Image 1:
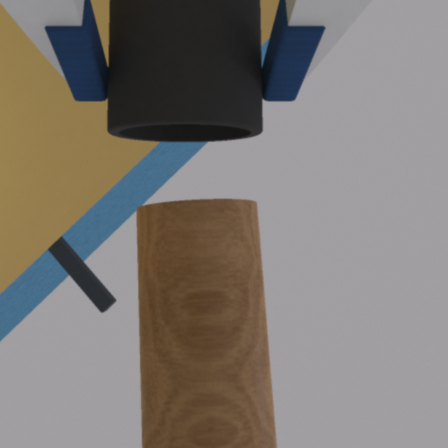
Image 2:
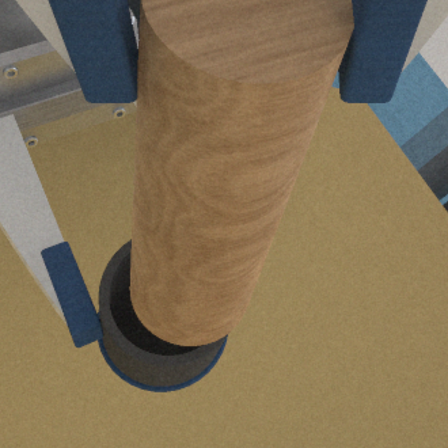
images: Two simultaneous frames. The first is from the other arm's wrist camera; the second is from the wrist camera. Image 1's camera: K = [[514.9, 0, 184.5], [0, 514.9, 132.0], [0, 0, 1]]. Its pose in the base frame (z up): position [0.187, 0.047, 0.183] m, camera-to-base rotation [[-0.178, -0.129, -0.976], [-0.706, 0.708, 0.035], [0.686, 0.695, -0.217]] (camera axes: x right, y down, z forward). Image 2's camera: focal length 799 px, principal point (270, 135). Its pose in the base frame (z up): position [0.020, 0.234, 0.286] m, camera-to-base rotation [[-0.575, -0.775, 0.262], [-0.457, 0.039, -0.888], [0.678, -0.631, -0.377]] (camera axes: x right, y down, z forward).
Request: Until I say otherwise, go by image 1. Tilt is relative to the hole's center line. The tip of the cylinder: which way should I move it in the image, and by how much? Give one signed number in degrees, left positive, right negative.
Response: -2.8°

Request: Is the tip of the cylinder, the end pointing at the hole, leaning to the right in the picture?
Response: No

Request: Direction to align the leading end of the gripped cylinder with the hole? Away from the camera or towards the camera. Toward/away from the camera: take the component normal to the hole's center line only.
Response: towards

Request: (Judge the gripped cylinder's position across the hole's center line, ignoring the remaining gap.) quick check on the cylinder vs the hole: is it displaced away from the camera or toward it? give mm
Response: away from the camera, 4.1 mm

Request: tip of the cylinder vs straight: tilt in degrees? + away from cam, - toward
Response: +6.6°

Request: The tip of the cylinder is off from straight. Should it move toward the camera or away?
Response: toward
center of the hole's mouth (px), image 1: (184, 133)
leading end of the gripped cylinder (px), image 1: (196, 206)
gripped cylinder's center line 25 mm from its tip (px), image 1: (202, 309)
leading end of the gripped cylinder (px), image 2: (190, 287)
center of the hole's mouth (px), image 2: (170, 294)
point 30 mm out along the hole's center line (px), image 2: (176, 264)
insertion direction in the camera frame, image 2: [-0.17, 0.43, 0.89]
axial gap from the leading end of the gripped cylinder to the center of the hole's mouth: 18.2 mm
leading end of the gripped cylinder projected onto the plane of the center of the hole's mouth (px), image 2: (185, 303)
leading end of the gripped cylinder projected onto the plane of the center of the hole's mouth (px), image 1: (196, 135)

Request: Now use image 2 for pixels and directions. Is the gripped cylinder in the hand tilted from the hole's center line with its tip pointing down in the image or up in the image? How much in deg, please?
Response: 7.1° down

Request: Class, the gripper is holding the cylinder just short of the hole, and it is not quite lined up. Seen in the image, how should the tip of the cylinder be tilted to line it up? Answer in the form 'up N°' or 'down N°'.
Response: up 7.1°
